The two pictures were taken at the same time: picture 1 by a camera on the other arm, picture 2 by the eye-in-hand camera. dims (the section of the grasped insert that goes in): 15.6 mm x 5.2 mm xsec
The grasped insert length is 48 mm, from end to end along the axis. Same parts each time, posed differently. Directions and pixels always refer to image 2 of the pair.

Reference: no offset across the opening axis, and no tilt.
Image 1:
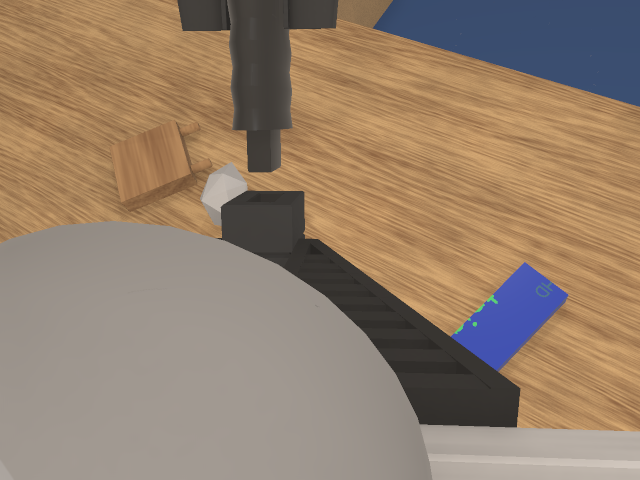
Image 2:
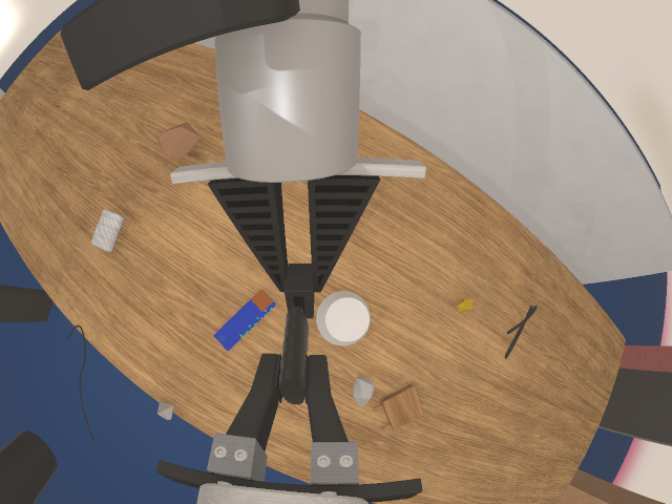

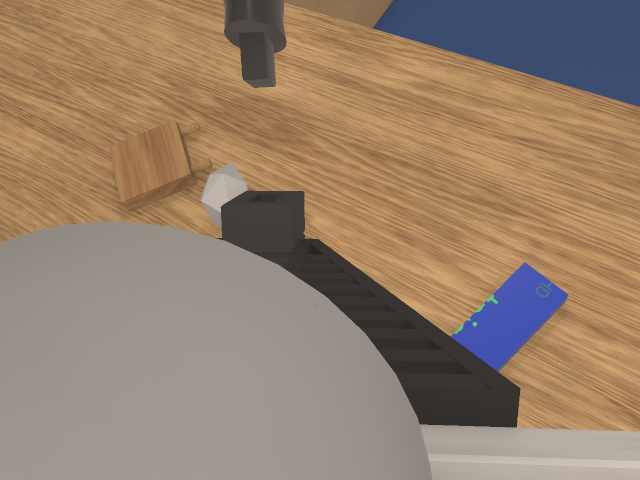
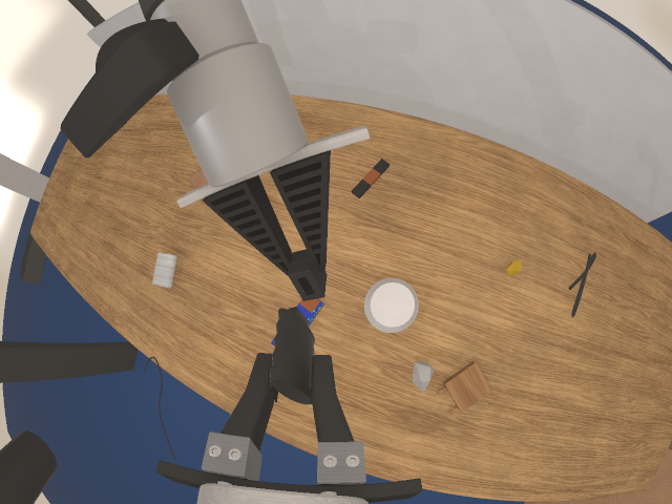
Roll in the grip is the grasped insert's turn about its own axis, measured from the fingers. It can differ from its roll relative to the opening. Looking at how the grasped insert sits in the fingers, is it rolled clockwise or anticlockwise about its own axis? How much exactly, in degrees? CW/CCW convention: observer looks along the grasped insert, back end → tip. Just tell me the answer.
anticlockwise, 22°
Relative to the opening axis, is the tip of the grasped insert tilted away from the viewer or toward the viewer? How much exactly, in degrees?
toward, 1°
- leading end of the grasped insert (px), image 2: (298,314)

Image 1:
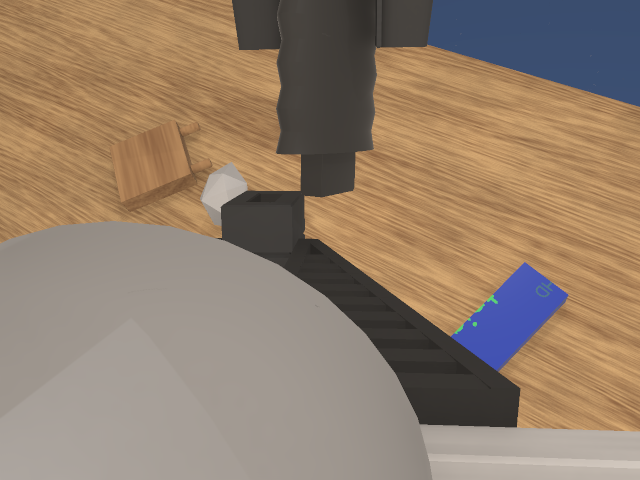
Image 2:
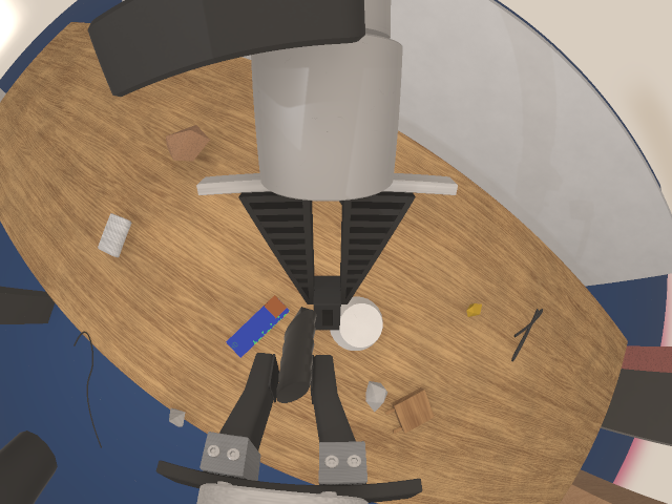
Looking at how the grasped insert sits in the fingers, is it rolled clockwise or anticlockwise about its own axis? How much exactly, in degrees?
clockwise, 25°
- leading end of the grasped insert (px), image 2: (300,314)

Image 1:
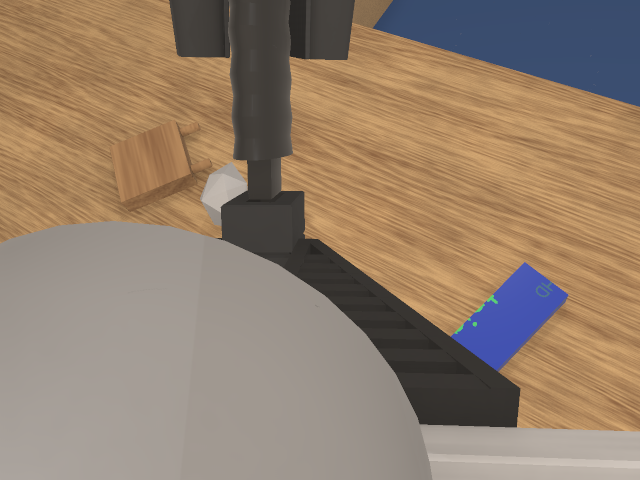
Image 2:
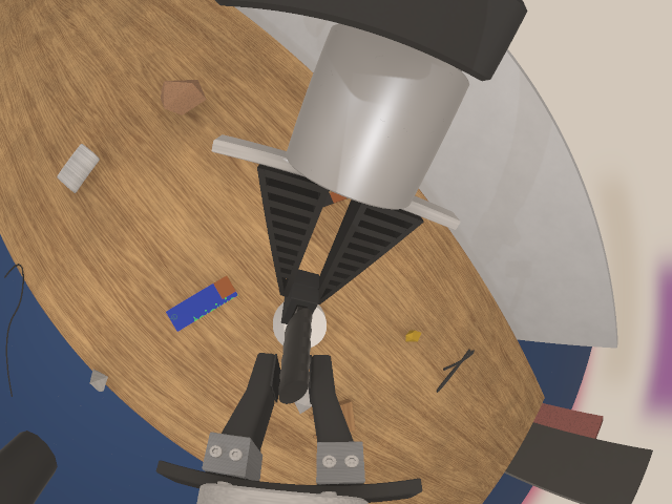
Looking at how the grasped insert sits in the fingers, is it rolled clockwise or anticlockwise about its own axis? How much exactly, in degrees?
clockwise, 20°
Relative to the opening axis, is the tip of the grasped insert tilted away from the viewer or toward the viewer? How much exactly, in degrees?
0°
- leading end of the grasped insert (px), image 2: (298,314)
